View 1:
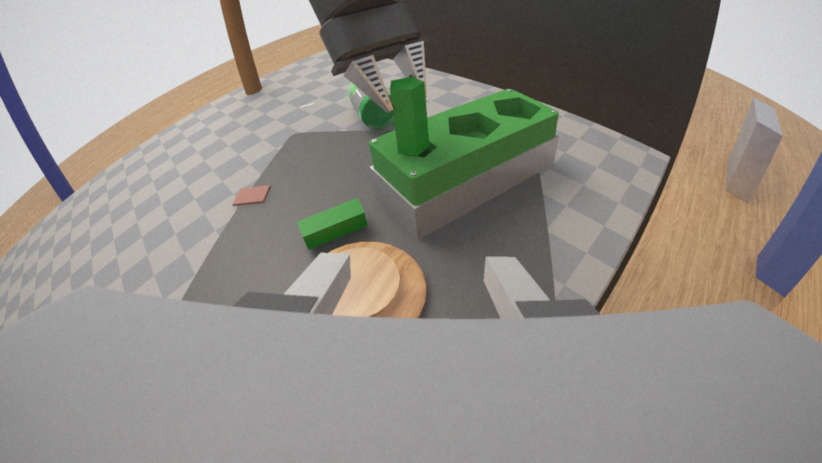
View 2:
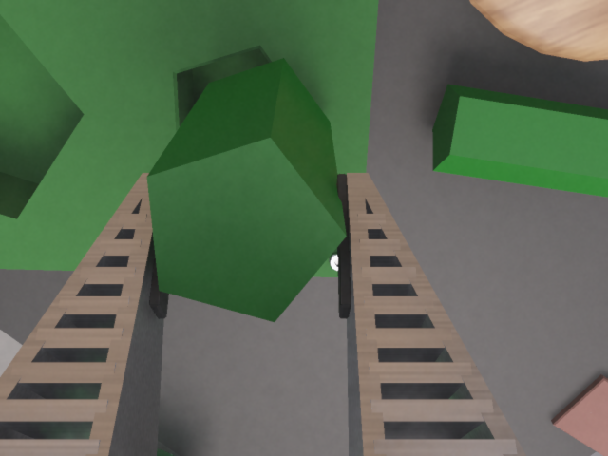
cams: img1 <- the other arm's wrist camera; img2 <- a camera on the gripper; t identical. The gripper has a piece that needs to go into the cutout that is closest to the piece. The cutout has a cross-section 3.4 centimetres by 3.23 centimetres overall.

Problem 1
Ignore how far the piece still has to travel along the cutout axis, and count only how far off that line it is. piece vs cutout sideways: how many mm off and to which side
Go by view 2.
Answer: 7 mm, right
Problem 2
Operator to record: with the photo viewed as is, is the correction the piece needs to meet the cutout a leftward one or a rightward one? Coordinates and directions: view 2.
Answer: Leftward
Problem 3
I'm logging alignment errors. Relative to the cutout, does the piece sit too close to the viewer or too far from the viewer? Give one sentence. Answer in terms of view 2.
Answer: It sits too close to the viewer.
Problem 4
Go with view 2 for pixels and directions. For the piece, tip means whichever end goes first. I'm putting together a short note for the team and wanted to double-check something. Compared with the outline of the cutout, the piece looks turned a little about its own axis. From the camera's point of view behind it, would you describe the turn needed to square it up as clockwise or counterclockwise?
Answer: Clockwise
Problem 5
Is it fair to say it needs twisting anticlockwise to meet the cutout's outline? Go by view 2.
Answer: No
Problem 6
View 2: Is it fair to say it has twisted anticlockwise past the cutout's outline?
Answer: Yes
